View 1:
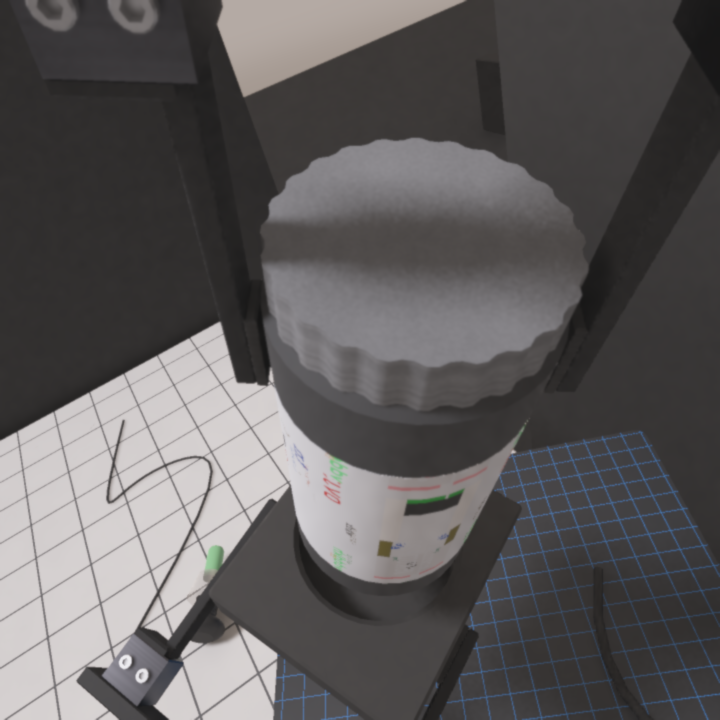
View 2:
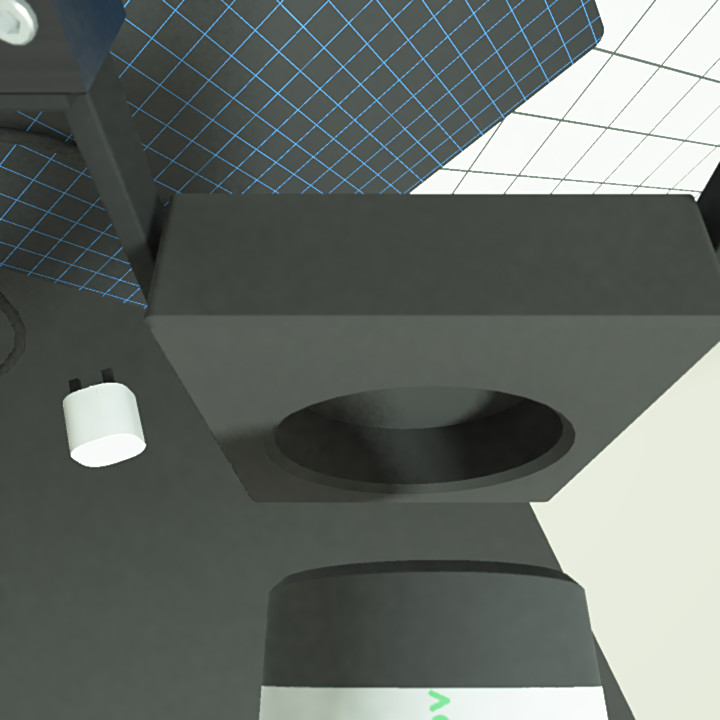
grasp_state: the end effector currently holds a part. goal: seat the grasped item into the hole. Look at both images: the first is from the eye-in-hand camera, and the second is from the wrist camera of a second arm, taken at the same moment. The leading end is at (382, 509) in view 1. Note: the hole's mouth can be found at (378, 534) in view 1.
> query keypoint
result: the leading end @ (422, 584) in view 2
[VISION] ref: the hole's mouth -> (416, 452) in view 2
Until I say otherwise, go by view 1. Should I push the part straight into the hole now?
Yes. It's lined up and straight, so guide it straight in.
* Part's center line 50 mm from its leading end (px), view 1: (392, 439)
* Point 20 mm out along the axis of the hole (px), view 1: (381, 515)
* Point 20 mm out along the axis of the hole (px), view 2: (421, 550)
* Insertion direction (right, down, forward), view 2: [0.00, -0.88, 0.48]
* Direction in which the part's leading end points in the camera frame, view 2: [0.00, -0.88, 0.48]
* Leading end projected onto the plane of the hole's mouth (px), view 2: (416, 452)
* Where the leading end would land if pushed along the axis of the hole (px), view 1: (378, 535)
